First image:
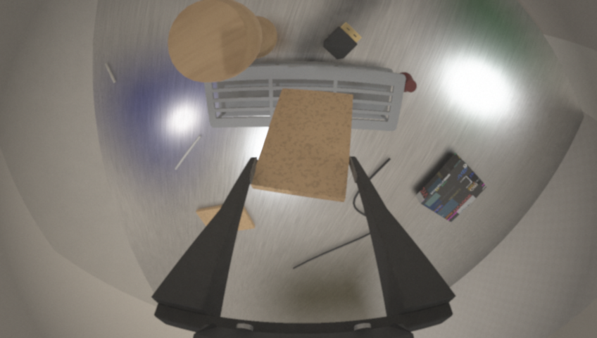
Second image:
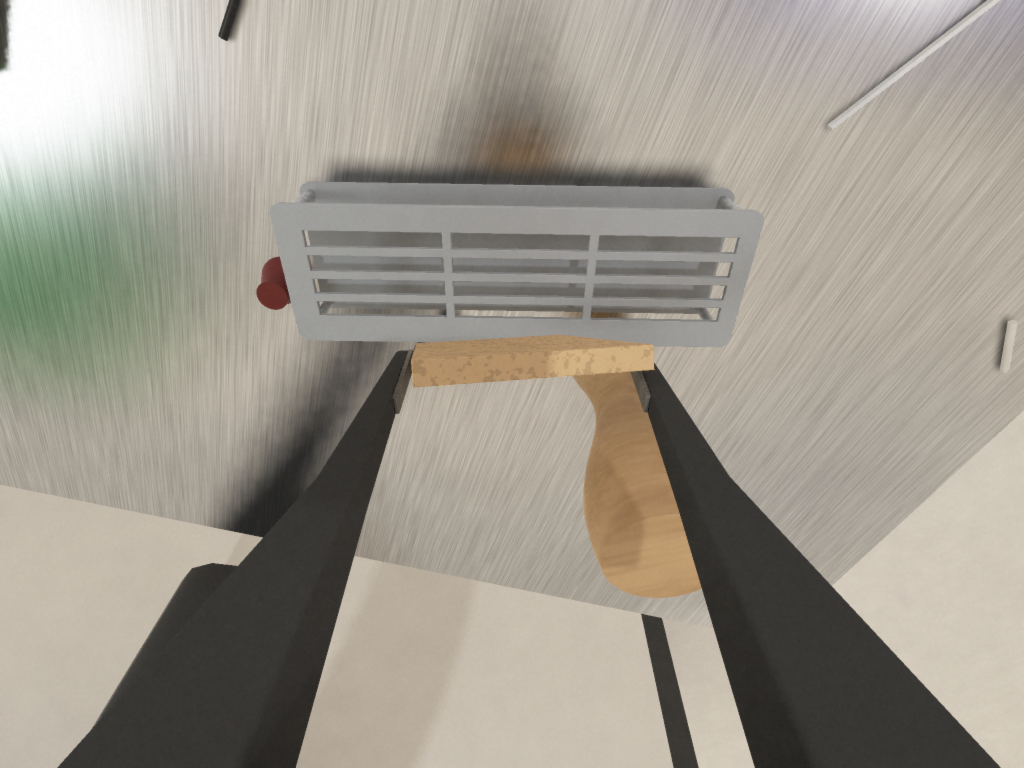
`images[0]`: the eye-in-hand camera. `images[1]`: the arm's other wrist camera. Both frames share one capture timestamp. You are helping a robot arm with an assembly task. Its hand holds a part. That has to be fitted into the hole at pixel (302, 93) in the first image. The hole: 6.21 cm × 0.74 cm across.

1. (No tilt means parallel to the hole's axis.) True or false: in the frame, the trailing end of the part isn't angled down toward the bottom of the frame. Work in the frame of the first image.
False
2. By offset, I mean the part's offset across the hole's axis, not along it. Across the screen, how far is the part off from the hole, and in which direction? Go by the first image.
12.3 mm to the right
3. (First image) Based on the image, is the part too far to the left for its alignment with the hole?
No
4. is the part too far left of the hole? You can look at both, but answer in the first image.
no
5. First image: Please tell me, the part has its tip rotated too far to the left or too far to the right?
Too far to the right.
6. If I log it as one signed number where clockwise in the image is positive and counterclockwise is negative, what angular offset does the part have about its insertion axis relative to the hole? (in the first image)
-2°
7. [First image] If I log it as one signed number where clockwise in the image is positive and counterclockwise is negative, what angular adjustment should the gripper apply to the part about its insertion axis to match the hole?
2°
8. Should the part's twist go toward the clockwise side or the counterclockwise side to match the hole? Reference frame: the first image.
clockwise
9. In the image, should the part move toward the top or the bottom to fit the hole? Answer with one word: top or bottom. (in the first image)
bottom
